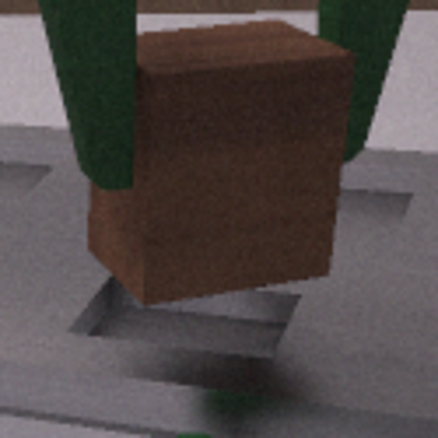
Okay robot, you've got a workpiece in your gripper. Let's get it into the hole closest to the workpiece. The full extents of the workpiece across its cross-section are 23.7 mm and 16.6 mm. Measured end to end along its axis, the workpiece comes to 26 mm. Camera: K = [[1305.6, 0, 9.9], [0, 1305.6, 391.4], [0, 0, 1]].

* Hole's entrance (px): [185, 313]
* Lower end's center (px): [205, 264]
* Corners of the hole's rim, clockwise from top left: [111, 274], [302, 294], [271, 358], [65, 332]
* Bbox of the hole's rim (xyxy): [65, 274, 302, 358]
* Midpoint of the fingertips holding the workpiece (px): [224, 173]
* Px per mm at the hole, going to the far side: 3.4
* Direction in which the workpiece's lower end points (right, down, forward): [0.01, 0.87, 0.49]
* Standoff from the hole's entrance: 8 mm
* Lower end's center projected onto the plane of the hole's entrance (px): [204, 325]
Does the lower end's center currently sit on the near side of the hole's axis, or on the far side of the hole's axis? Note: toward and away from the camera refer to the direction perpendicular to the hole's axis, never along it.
Near side
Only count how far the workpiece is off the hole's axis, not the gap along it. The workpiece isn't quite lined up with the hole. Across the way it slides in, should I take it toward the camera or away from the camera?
away
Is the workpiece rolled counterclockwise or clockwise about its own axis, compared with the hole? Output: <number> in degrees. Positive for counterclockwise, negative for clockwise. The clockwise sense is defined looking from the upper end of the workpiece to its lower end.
41
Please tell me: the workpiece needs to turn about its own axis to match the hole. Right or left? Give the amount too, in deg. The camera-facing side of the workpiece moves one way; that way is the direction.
Left, 41°
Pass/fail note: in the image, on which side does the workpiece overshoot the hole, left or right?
Right
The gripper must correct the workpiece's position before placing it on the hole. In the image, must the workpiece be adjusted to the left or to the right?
To the left
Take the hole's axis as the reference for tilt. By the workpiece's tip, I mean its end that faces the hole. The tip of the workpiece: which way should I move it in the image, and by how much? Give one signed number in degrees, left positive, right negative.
-3°
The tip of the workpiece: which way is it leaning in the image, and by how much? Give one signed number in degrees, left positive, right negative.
3°
